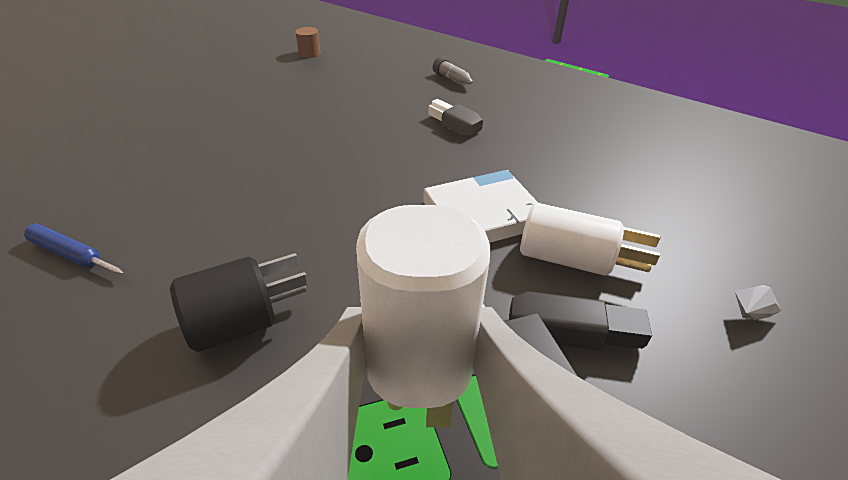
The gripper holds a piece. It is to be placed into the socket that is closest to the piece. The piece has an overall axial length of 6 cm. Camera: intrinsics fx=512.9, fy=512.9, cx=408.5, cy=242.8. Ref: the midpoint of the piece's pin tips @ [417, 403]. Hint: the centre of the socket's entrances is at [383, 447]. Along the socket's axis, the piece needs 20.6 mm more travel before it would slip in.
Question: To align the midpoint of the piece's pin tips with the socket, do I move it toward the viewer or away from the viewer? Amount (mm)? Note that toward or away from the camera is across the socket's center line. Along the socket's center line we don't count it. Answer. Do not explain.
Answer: toward, 2 mm

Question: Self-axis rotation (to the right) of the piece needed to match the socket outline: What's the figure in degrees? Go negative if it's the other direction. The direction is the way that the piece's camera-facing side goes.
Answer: 17

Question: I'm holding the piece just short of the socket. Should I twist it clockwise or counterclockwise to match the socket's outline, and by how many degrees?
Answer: Counterclockwise, 17 degrees.

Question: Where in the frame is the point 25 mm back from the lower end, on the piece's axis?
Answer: [419, 347]

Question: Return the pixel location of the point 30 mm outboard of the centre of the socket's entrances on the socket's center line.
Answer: [380, 391]

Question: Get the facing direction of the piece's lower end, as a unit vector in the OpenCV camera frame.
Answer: [-0.01, 0.74, 0.67]

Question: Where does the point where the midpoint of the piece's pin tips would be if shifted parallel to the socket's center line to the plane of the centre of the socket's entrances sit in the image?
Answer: [416, 440]

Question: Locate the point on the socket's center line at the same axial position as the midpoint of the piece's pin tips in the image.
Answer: [381, 411]

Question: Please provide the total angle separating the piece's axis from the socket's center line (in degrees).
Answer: 0 deg
